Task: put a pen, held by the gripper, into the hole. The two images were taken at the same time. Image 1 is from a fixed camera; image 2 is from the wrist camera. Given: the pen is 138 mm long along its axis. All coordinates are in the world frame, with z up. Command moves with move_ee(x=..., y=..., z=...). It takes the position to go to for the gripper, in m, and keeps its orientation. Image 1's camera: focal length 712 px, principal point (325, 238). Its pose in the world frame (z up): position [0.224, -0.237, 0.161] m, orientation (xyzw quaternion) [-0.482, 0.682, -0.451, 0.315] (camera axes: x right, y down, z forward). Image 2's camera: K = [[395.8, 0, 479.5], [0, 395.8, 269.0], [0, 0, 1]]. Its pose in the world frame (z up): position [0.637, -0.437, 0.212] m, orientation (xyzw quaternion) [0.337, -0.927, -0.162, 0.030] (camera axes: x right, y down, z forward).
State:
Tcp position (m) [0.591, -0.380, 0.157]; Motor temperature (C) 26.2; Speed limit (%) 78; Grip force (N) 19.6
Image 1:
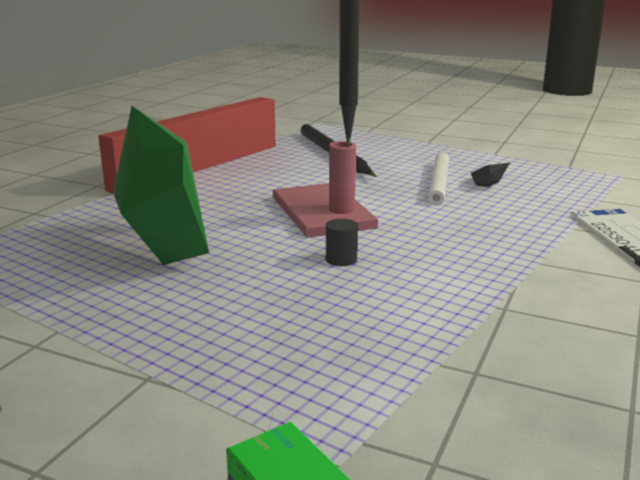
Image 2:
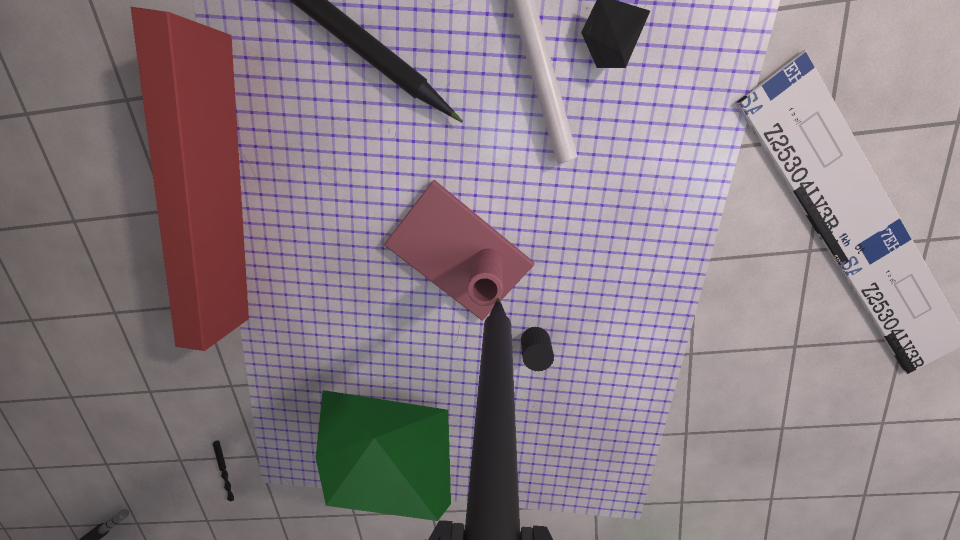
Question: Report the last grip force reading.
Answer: 19.6 N

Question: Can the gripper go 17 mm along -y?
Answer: move_ee(x=0.591, y=-0.397, z=0.157)

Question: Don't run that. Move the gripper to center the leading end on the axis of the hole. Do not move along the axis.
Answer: move_ee(x=0.598, y=-0.379, z=0.157)
